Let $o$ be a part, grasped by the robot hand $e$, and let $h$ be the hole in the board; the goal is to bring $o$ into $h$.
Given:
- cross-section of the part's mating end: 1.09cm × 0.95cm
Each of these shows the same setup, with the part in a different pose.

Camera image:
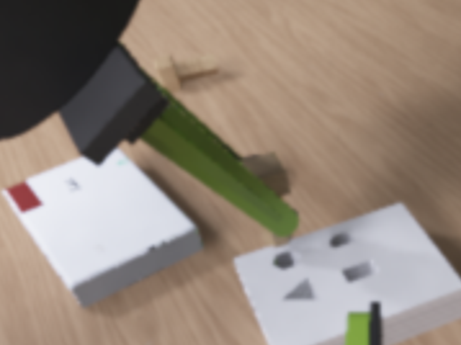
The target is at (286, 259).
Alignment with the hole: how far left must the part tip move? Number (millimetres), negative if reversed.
-0.8
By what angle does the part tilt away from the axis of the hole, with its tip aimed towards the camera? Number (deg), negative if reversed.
2
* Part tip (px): (278, 239)
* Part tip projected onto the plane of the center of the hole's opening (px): (282, 252)

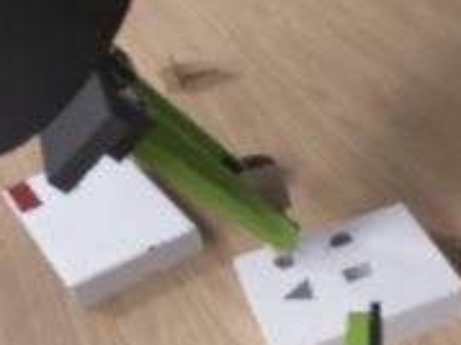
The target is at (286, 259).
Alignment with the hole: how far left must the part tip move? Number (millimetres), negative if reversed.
-0.7
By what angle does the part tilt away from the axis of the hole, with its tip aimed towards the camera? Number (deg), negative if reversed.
-1
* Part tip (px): (281, 248)
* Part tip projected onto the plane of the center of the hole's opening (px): (283, 257)

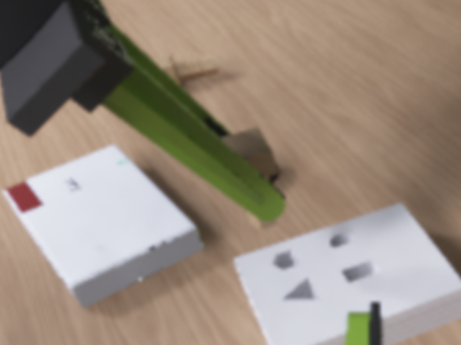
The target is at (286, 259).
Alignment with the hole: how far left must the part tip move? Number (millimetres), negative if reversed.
-3.5
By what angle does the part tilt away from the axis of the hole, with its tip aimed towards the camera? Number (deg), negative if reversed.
-4
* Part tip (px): (265, 219)
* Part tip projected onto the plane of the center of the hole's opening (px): (279, 266)

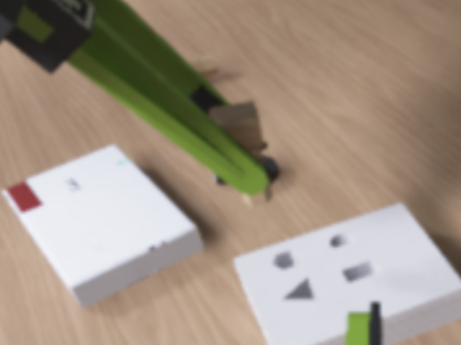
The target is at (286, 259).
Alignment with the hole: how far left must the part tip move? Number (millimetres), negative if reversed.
-3.5
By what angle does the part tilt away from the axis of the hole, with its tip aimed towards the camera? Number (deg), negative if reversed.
3
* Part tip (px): (258, 198)
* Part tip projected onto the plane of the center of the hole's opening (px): (277, 259)

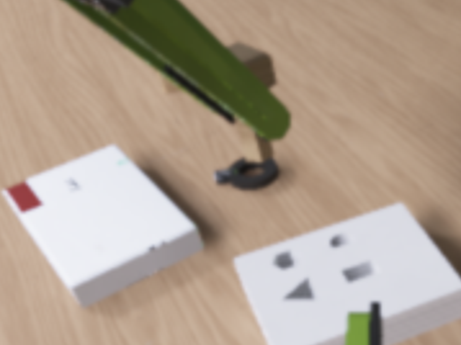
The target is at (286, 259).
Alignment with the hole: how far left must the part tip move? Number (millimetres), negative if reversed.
1.1
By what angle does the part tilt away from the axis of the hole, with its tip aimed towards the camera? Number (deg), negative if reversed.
1
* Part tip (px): (259, 153)
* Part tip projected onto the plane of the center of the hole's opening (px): (293, 271)
